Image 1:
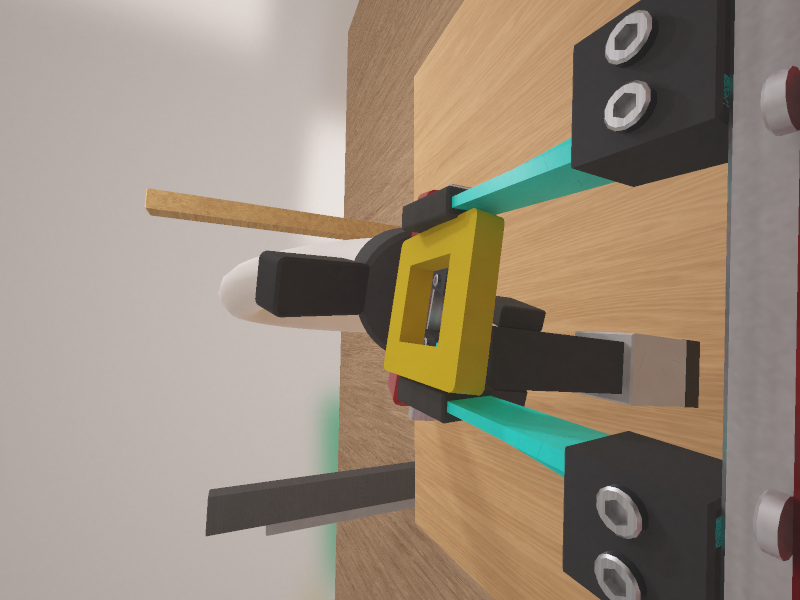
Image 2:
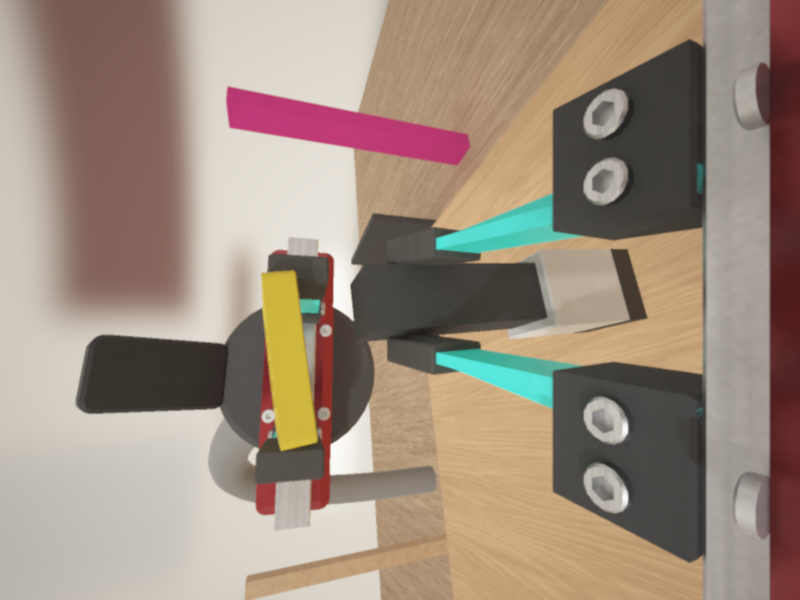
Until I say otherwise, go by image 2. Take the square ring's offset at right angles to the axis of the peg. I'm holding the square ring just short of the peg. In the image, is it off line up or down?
down
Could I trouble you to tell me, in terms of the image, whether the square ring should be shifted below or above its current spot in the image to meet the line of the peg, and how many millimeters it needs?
Above, 12.6 mm
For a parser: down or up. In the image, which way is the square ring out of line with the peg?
down
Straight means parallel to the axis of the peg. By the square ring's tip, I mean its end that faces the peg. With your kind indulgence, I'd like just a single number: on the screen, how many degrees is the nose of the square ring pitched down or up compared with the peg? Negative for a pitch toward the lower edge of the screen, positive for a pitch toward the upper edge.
+3°
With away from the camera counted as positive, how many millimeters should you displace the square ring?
-6.8 mm
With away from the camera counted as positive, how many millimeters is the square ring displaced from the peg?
6.8 mm
